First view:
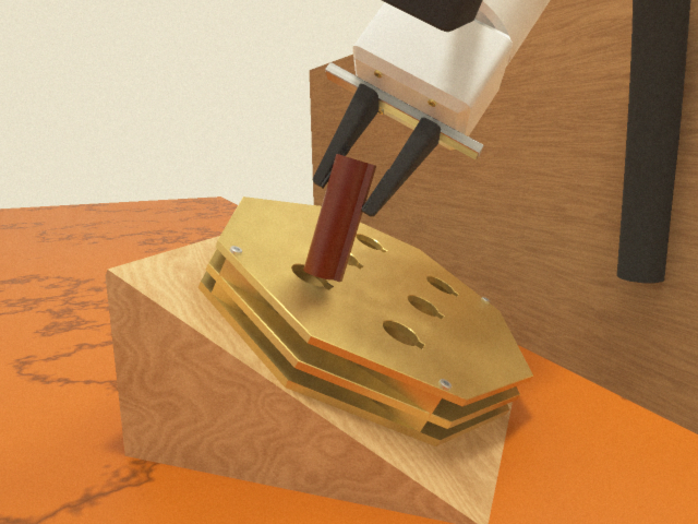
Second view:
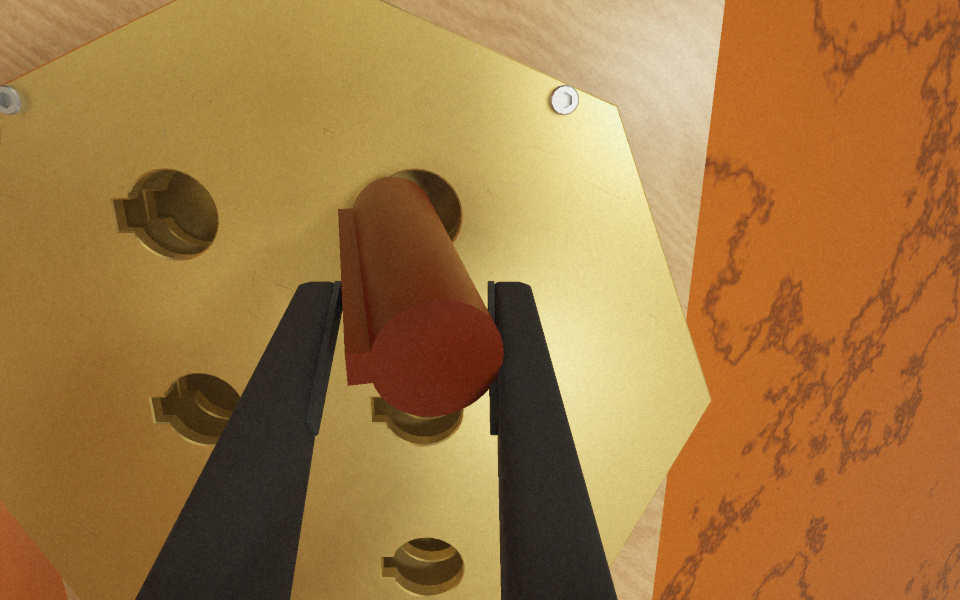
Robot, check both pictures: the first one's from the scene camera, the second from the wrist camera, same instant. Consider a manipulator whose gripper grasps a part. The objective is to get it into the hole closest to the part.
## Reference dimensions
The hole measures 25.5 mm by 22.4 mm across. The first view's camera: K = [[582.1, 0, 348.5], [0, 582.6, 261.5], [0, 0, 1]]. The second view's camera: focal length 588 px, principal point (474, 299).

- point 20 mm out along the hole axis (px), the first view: (324, 245)
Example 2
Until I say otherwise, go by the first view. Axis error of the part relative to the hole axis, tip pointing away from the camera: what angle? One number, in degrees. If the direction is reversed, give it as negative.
-11
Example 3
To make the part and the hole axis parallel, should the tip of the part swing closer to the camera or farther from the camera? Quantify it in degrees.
farther, 11°
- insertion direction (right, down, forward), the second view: [0.00, -0.32, 0.95]
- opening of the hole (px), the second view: (416, 215)
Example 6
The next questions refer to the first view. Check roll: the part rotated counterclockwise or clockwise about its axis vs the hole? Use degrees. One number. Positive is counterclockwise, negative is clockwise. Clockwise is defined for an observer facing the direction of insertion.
0
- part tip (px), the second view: (393, 216)
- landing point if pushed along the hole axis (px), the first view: (317, 279)
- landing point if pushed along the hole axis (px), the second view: (395, 213)
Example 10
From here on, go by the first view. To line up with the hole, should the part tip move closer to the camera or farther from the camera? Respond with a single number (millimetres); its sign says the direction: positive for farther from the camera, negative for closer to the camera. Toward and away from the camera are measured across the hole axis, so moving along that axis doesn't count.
+1.9
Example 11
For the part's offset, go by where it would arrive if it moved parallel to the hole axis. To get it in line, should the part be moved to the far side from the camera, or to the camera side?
To the far side from the camera, 1.9 mm.
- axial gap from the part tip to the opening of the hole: 3.9 mm
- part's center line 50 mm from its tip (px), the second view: (421, 307)
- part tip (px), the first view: (320, 274)
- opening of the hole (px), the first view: (310, 274)
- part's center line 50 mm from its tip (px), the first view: (344, 189)
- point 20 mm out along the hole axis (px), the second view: (407, 232)
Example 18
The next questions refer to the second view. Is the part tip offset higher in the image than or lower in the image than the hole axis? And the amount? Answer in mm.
higher, 0.5 mm
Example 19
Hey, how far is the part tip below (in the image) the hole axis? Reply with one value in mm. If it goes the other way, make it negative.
-0.5
